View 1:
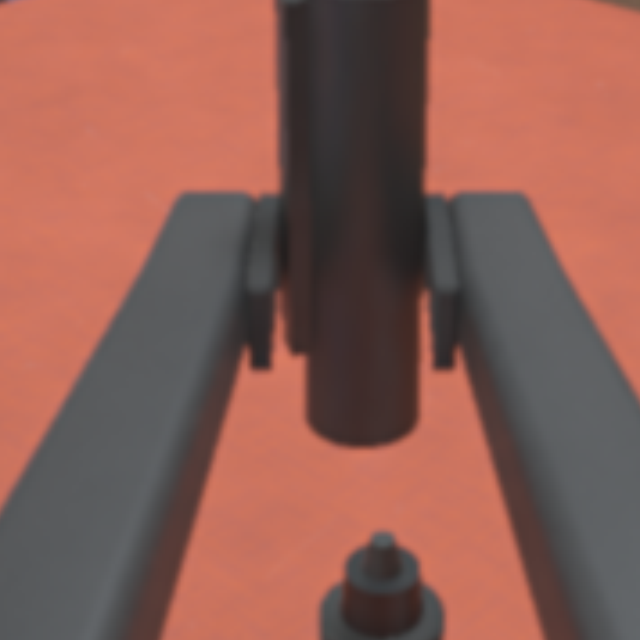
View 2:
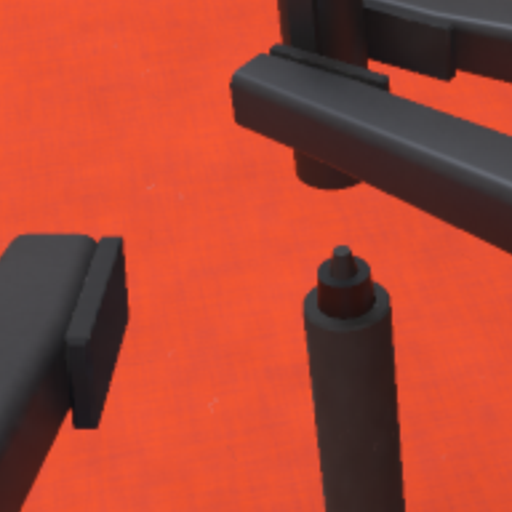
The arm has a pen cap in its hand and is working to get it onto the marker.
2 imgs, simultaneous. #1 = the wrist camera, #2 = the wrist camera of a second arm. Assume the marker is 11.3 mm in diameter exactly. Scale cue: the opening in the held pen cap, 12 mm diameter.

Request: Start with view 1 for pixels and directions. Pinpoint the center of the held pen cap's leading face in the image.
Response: [362, 416]

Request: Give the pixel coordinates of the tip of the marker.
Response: [382, 538]

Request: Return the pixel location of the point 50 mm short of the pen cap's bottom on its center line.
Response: [364, 29]

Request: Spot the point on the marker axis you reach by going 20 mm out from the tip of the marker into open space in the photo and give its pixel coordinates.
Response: [384, 410]

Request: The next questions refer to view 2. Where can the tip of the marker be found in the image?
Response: [341, 250]

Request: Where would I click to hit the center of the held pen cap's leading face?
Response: [335, 168]

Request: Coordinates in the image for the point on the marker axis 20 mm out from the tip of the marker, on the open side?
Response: [333, 161]

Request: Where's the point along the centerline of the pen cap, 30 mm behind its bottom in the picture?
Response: [321, 18]

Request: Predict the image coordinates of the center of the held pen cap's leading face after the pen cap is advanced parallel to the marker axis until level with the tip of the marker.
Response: [343, 261]

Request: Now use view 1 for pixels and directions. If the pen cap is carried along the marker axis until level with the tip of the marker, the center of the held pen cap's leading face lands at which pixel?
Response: [361, 550]

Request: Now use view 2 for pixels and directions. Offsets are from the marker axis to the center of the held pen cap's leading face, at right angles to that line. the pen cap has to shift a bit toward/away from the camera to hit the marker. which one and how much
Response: away, 3.7 mm

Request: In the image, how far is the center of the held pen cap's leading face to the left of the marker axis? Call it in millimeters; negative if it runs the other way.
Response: -0.2

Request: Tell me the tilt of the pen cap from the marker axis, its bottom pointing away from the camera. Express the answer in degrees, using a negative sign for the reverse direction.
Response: 0

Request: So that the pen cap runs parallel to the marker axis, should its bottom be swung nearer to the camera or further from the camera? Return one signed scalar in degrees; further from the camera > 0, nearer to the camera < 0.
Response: 0

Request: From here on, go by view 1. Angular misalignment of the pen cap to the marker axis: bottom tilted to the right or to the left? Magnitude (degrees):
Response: 0°
